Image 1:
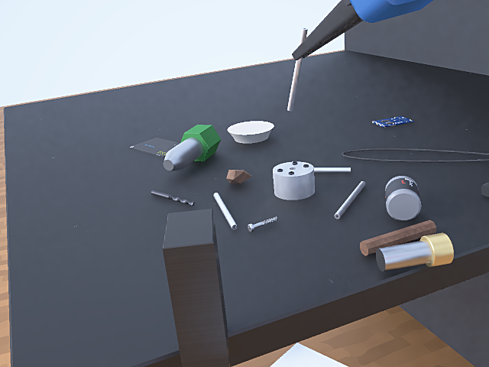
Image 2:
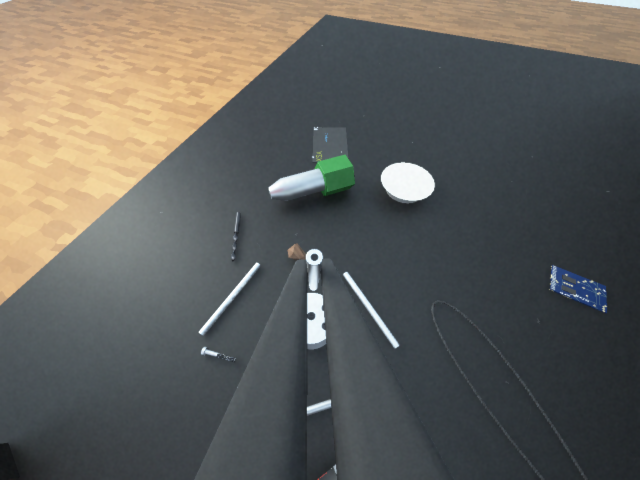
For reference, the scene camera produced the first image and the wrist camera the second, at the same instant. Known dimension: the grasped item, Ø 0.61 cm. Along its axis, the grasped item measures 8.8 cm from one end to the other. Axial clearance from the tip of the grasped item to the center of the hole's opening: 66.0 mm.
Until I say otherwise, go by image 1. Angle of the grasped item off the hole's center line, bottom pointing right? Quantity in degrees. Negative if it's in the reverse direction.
-13
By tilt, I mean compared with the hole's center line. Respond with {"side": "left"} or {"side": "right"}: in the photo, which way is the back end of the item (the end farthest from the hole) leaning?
{"side": "right"}
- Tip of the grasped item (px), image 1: [290, 110]
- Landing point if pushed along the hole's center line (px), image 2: [314, 313]
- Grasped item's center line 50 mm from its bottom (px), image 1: [298, 65]
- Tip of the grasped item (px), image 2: [313, 286]
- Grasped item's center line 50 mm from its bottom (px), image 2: [314, 274]
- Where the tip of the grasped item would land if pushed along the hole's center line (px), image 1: [293, 167]
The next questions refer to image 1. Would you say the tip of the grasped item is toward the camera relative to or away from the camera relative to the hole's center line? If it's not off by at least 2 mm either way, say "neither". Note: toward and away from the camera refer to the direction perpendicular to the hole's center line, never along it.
Away
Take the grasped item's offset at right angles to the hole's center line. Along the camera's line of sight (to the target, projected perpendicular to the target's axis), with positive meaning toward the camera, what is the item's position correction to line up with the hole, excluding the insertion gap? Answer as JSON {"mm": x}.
{"mm": 4}
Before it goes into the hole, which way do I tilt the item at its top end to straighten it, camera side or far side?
Far side
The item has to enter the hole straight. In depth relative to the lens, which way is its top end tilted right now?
Toward the lens
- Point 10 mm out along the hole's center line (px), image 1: [292, 160]
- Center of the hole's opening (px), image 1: [292, 168]
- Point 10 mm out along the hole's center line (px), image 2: [311, 312]
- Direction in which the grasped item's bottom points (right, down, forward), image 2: [-0.03, 0.29, 0.96]
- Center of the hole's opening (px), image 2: [311, 315]
